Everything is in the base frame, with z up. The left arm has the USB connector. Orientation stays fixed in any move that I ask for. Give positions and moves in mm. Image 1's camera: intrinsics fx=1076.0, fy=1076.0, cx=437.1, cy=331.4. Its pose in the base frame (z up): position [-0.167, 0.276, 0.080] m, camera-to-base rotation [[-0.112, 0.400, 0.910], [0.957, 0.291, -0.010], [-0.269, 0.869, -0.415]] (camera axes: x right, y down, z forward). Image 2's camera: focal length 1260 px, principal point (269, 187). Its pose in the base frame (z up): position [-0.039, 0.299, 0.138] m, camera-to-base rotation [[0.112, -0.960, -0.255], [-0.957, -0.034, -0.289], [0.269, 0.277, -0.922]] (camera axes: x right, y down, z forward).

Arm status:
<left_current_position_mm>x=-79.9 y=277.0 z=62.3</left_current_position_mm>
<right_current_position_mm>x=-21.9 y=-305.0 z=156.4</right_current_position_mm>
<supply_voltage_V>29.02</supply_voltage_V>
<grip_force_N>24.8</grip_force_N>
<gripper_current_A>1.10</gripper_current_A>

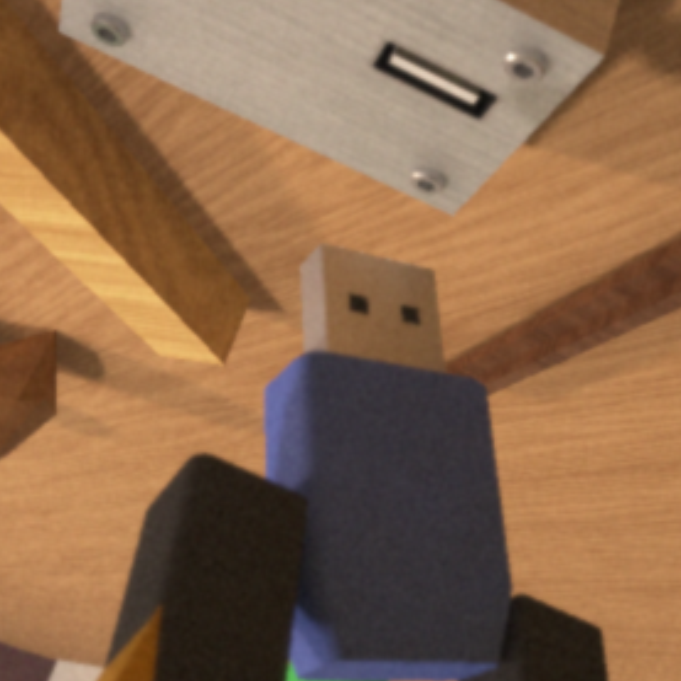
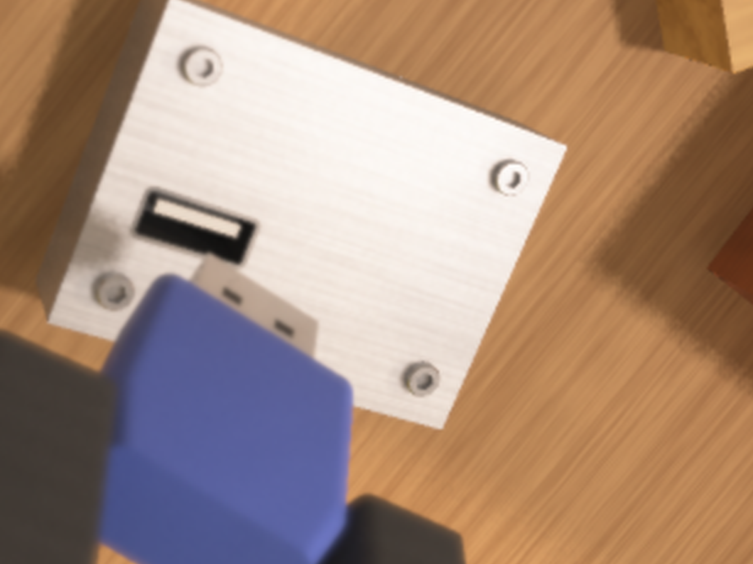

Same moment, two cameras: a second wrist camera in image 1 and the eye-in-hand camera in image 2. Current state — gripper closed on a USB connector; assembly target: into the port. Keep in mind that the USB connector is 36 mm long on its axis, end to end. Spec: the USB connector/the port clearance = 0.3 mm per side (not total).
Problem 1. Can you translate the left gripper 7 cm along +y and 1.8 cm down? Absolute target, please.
x=-79.9 y=347.0 z=44.3
